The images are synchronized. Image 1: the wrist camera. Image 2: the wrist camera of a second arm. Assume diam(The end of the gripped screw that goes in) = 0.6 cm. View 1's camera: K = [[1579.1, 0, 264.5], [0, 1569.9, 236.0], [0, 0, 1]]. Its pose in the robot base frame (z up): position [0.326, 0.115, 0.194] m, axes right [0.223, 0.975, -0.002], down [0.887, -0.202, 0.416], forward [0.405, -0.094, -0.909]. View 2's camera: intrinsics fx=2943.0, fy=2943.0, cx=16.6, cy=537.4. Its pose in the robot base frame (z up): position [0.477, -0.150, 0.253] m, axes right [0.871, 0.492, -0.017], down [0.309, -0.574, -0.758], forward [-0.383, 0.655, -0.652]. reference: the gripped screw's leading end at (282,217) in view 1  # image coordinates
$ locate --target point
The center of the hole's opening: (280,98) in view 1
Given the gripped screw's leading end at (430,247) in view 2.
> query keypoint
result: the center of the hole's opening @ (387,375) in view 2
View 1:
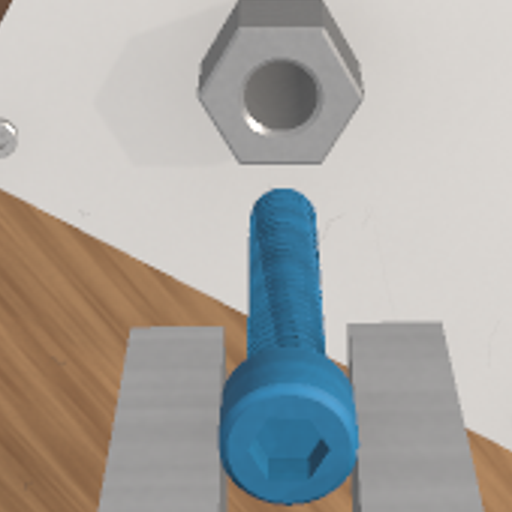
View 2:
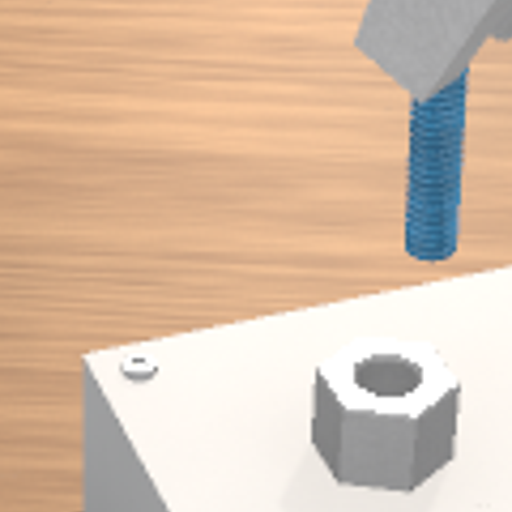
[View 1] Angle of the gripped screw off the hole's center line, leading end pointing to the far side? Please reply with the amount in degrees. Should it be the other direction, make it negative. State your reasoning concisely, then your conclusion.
If it were straight, the gripped screw would be seen about 24° from end-on
It's seen about 22° from end-on
Its back end leans 24 - 22 = 2° to the near side, so its leading end points to the far side
Answer: 2

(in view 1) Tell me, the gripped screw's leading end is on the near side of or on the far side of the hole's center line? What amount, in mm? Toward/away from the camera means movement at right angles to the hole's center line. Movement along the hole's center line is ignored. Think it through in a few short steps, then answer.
View 1: leading end at (282,217), hole at (280,98)
View 2: leading end at (430,247), hole at (387,375)
Let g be the gap along the axis, d the offset away from view 1's camera, and s the offset to the right in view 1
s ≈ -0.1 mm
In view 1 it looks 10.6 mm out along the axis: 0.33 g + 0.94 d = 10.6
In view 2 it looks 14.3 mm out along the axis: 0.8 g - 0.33 d + 0.51 s = 14.3
Solving: g = 19.7 mm, d = 4.3 mm
Answer: 4.3 mm to the far side

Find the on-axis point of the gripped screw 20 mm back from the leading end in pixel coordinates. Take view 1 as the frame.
(285,312)

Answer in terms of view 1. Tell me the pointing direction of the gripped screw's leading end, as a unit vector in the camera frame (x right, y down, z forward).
[0.00, -0.38, 0.92]

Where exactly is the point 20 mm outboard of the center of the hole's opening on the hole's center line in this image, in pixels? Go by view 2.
(399,232)

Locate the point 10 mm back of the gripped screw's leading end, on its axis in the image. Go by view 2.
(434,170)

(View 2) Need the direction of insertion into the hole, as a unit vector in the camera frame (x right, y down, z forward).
[0.02, 0.76, 0.65]

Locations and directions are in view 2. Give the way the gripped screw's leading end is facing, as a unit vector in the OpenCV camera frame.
[0.04, 0.77, 0.63]

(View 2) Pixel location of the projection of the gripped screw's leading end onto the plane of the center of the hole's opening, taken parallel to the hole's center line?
(417,389)

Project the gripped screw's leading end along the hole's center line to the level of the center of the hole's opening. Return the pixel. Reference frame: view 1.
(281,138)
